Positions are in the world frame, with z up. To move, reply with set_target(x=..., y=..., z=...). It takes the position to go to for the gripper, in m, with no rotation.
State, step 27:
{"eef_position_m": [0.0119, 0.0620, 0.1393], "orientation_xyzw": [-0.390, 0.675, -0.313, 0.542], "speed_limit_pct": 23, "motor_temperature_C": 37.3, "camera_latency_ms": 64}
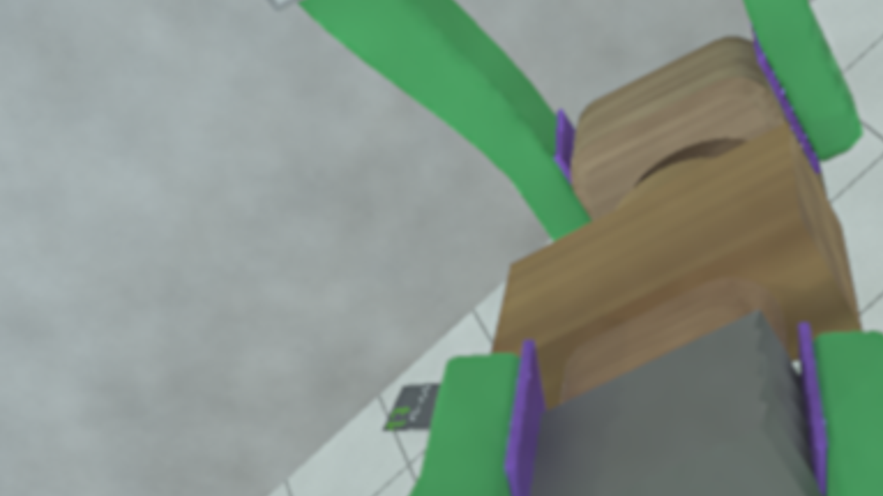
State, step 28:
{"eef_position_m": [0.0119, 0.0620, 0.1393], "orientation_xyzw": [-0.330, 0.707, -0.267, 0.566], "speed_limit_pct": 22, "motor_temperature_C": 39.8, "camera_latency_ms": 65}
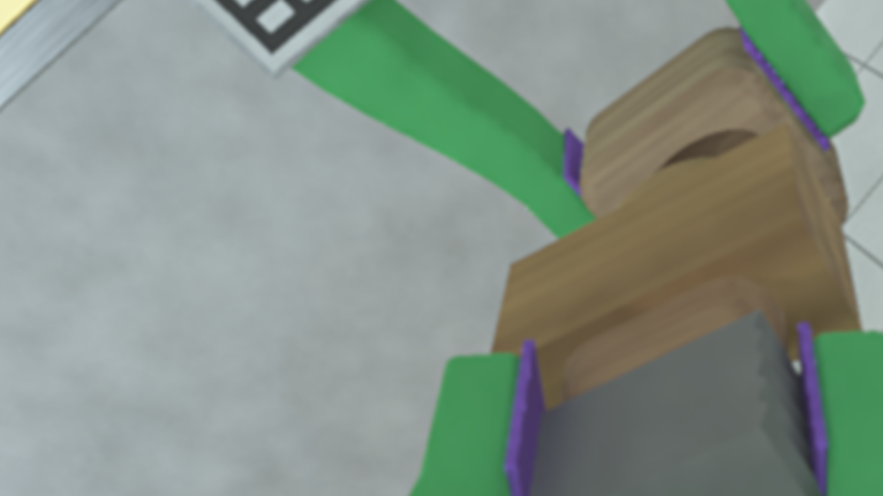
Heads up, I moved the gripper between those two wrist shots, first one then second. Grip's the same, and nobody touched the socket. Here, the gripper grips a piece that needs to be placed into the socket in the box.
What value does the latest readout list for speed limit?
22%
